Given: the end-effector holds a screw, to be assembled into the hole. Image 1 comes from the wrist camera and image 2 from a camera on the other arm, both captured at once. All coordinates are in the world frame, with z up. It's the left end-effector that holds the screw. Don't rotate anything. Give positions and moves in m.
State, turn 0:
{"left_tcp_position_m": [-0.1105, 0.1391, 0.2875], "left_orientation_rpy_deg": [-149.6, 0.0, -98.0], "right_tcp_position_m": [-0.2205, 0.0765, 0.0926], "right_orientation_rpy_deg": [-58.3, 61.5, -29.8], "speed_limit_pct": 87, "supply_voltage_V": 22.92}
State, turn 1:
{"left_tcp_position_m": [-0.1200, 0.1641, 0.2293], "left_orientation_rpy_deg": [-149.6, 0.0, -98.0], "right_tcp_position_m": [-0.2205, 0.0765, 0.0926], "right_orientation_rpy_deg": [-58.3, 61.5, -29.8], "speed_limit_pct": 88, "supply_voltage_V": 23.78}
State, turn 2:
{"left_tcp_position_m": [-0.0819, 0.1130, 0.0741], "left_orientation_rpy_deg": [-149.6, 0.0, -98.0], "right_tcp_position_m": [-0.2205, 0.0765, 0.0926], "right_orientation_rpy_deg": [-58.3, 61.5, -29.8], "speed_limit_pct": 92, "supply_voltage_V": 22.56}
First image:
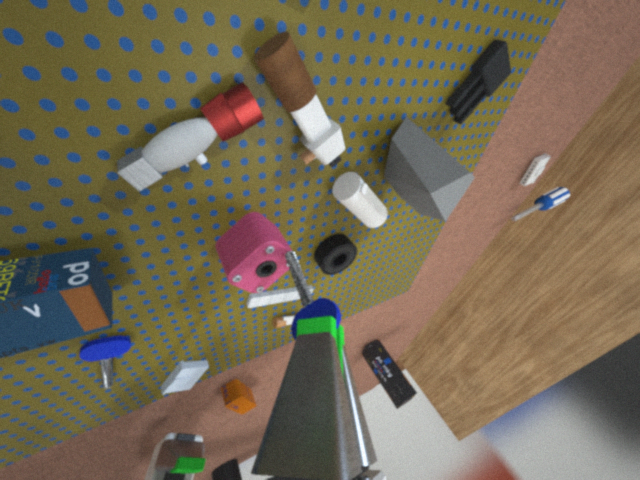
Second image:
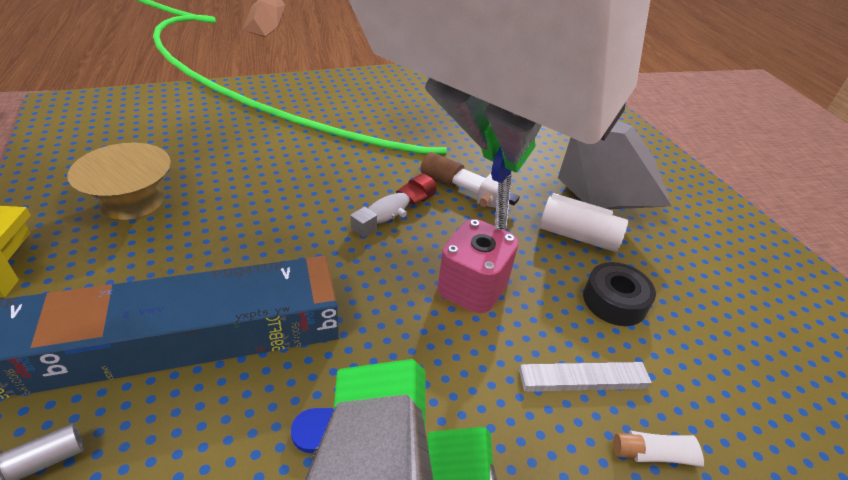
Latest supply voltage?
22.56 V

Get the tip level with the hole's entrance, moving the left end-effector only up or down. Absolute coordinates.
[-0.0819, 0.1130, 0.0736]
